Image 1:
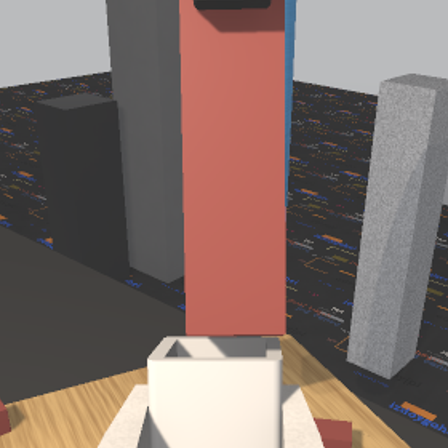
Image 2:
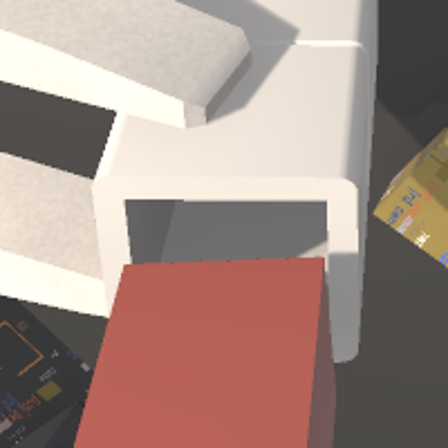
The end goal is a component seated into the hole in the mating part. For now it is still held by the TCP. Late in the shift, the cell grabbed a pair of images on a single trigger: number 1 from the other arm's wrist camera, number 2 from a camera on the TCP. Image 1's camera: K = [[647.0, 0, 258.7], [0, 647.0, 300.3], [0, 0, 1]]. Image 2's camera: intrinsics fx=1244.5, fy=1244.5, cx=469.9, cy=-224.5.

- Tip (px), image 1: (235,329)
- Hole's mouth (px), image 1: (218,347)
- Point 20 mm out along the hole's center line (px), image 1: (217,258)
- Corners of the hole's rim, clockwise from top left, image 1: (176,338), (265,338), (266,357), (164,357)
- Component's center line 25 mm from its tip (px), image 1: (234,217)
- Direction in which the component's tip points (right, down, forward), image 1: [0.01, 0.99, 0.11]
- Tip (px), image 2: (234,328)
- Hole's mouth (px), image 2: (230,273)
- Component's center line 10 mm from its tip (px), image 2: (221,409)
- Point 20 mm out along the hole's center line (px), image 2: (200,438)
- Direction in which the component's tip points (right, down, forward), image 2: [-0.04, -0.43, 0.90]
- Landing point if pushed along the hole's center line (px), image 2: (239,298)
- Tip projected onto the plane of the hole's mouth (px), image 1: (235,346)
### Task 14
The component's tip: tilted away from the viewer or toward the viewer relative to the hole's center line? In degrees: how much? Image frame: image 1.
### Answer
1° toward
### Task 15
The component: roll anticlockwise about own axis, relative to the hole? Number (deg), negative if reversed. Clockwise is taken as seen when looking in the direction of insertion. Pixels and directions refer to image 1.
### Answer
3
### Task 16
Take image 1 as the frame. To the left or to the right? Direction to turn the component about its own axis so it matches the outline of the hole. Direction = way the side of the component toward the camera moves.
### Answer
Left
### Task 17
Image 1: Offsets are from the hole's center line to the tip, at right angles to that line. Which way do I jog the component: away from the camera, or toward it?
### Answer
toward
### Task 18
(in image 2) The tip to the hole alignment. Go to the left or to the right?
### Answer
Left
